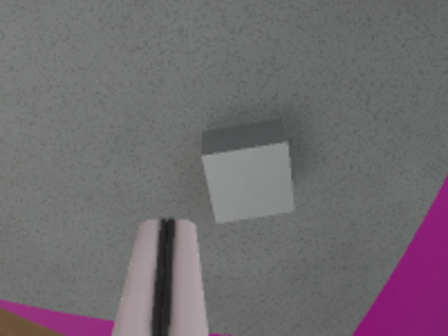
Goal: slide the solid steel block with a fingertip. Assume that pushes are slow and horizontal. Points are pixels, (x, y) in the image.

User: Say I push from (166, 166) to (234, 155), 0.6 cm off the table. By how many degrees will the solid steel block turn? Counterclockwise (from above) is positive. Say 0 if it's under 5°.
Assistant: -24
